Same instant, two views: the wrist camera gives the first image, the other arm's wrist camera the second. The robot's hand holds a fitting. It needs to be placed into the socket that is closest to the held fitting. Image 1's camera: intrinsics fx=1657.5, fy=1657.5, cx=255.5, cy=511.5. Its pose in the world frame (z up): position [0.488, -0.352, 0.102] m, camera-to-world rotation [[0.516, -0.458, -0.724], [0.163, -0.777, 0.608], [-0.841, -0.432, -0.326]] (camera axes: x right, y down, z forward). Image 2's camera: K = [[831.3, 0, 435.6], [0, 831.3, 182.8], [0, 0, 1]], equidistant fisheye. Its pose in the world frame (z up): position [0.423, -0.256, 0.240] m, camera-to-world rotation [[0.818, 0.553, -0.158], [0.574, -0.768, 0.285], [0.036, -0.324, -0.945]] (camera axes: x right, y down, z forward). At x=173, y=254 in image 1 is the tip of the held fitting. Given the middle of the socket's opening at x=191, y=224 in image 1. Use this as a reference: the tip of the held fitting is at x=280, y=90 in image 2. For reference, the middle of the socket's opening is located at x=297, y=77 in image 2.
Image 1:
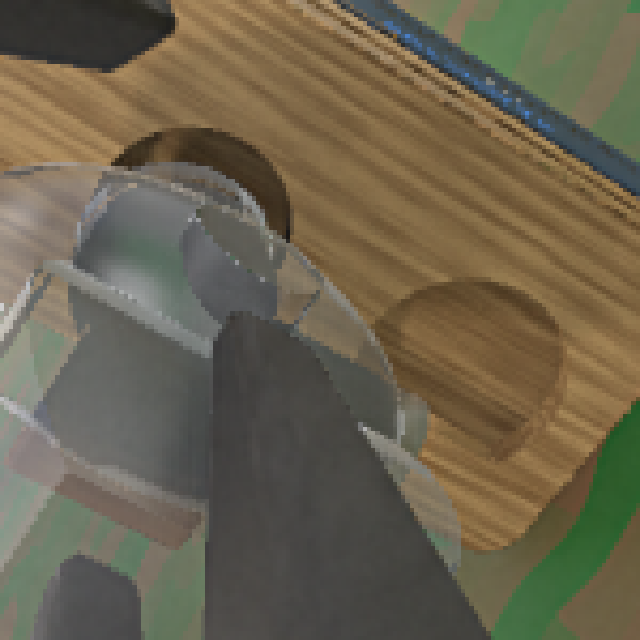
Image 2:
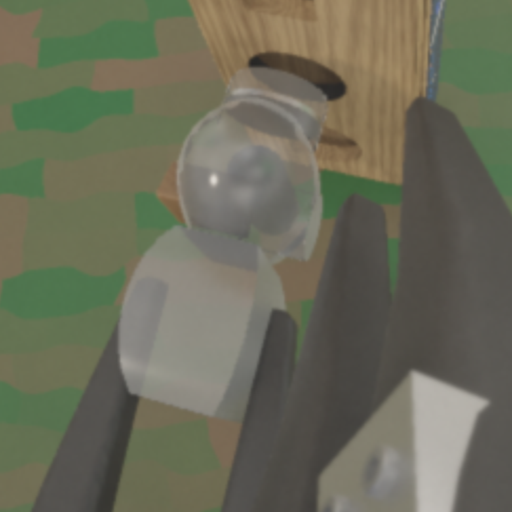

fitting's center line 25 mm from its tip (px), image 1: x=175, y=345
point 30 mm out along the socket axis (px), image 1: x=195, y=331
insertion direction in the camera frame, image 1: [-0.05, -0.54, 0.84]
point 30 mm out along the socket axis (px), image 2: x=262, y=190
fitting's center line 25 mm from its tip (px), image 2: x=251, y=185
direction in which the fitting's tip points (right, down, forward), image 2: [0.21, -0.92, 0.32]
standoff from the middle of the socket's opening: 4.7 mm
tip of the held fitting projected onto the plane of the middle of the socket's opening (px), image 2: x=285, y=74
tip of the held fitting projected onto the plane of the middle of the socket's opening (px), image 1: x=172, y=238
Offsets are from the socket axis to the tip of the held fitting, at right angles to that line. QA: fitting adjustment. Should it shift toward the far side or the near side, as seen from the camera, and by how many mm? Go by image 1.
Near side, 1.8 mm
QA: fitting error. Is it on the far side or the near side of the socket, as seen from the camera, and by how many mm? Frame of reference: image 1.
Far side, 1.8 mm
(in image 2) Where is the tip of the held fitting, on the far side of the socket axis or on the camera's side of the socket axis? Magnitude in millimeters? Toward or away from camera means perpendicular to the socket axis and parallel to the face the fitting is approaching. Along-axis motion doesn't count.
0.2 mm to the camera's side
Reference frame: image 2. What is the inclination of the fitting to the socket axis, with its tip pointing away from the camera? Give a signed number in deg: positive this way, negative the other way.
0.0
